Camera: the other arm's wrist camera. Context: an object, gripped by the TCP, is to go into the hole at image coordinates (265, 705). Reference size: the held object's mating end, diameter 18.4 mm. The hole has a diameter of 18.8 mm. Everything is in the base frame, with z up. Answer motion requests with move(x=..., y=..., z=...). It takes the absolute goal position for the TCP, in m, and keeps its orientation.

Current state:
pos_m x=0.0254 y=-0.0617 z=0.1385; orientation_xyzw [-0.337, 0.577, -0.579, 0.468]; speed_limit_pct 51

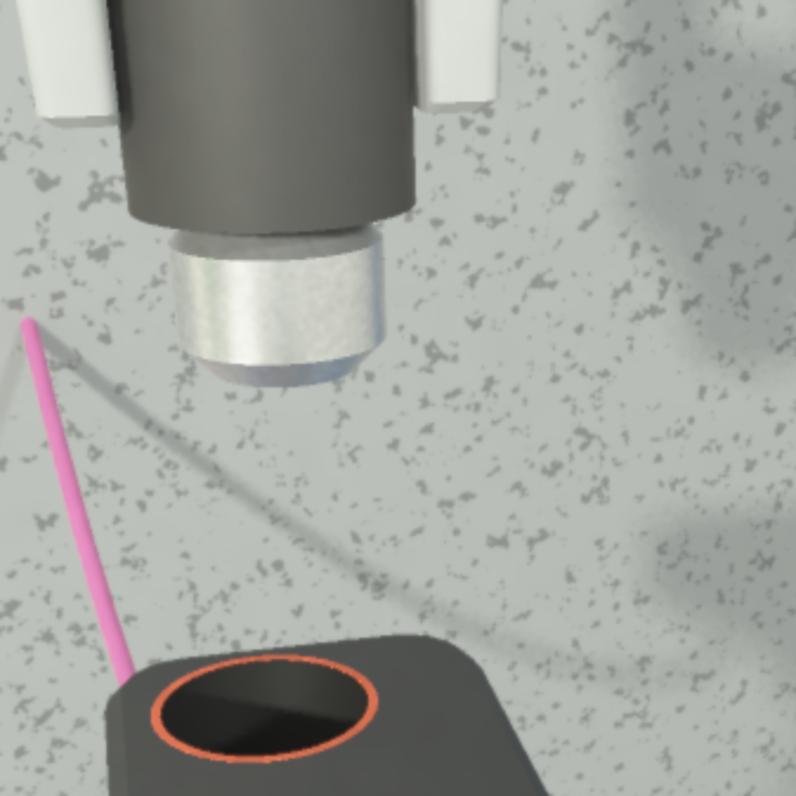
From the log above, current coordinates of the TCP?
x=0.0254 y=-0.0617 z=0.1385
